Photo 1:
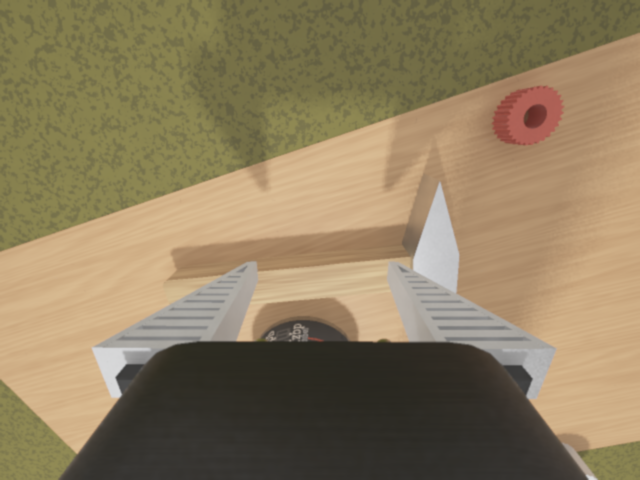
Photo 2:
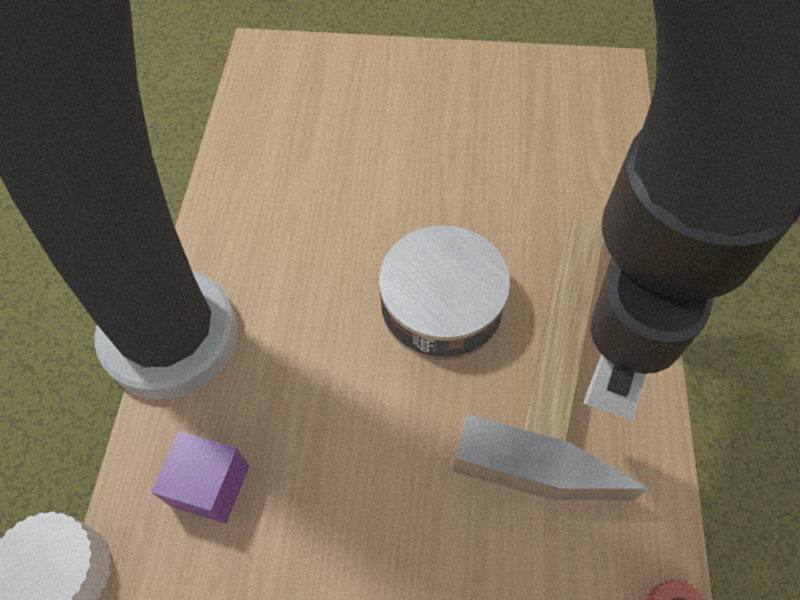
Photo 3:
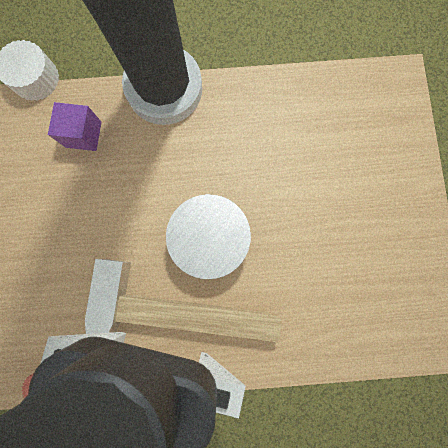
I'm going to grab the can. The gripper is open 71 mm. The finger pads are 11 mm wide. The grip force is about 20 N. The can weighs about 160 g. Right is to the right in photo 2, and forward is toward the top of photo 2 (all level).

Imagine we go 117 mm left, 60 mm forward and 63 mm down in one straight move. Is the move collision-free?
No
